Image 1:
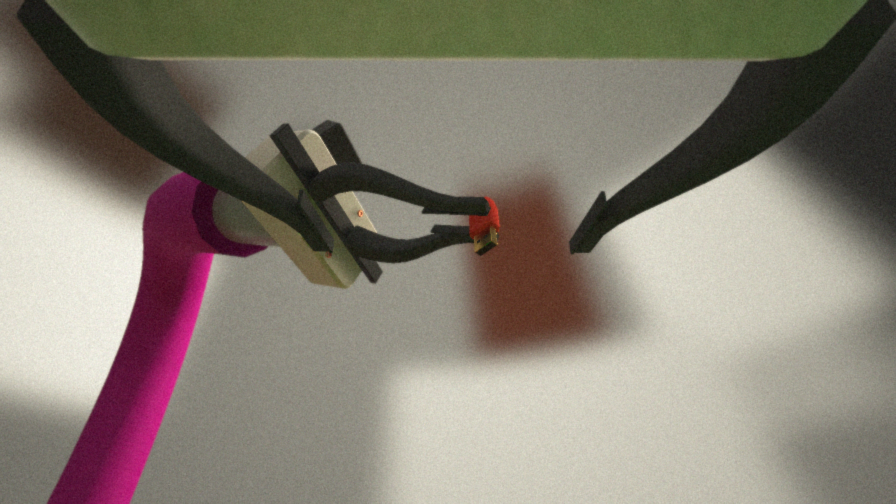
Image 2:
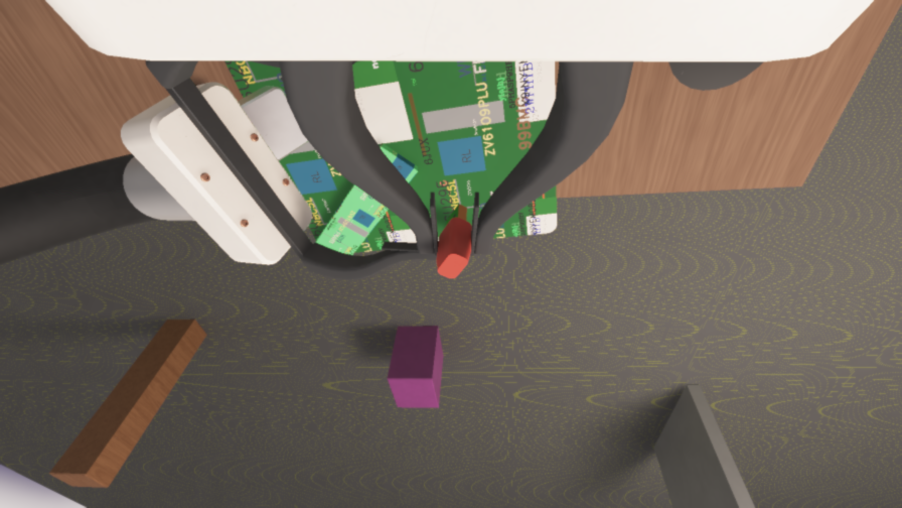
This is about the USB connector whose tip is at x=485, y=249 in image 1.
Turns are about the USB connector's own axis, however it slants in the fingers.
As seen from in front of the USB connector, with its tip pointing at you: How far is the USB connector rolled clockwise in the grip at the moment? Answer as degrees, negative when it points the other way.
-29
